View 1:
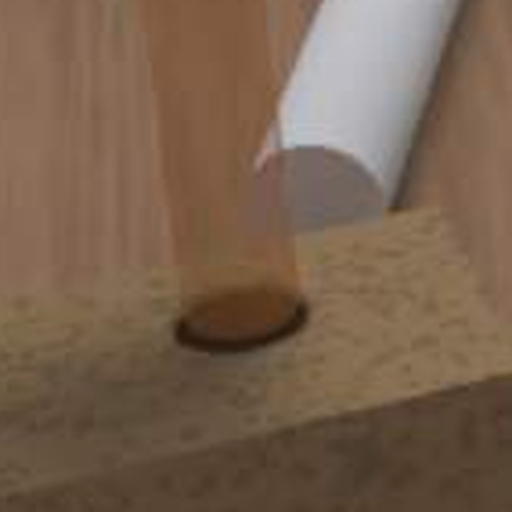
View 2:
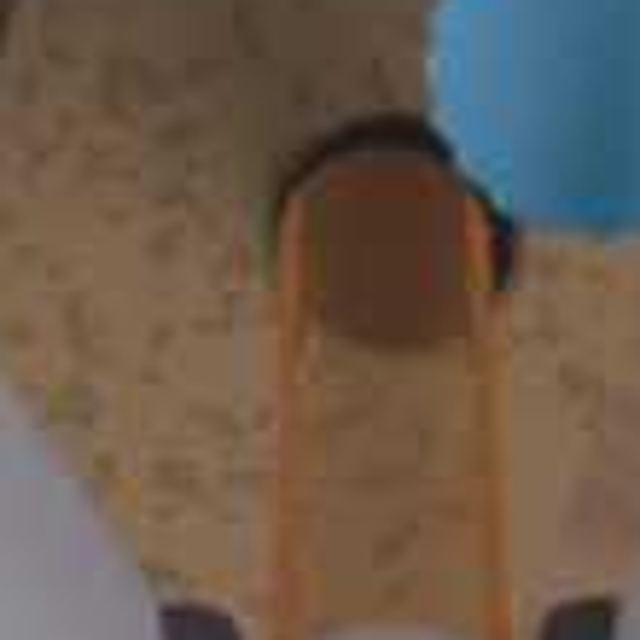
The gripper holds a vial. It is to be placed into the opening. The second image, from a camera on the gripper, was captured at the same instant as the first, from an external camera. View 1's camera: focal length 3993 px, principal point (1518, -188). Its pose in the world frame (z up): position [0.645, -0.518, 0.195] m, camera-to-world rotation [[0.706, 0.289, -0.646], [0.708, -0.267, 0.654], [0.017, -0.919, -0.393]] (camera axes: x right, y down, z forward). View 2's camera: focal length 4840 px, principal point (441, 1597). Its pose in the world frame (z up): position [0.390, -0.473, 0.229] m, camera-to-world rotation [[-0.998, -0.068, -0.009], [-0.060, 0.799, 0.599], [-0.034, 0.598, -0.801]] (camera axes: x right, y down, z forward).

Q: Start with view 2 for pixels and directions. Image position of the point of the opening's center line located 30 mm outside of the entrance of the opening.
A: (360, 558)
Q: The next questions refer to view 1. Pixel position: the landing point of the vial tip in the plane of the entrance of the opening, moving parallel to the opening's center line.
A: (242, 319)
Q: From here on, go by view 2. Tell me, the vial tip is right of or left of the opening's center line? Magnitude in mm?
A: Left, 0.5 mm
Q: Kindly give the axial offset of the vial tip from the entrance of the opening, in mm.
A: 0.4 mm
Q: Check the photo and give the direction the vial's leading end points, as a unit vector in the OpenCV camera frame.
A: [-0.02, -0.62, 0.78]
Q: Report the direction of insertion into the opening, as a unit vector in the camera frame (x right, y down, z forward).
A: [0.03, -0.60, 0.80]
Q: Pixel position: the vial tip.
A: (383, 239)
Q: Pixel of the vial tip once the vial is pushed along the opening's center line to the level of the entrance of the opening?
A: (383, 235)
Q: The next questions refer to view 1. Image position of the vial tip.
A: (241, 315)
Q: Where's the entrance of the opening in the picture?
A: (241, 316)
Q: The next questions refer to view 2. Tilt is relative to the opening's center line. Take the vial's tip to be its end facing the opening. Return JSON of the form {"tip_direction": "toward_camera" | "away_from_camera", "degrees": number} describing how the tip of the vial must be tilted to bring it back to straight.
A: {"tip_direction": "away_from_camera", "degrees": 2}
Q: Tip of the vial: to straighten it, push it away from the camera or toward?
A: Away
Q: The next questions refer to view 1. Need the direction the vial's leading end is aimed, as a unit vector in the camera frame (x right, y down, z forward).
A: [0.00, 0.94, 0.34]
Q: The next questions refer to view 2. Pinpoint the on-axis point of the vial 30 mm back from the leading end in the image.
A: (389, 583)
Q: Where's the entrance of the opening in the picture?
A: (395, 240)
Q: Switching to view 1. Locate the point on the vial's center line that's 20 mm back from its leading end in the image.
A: (212, 68)
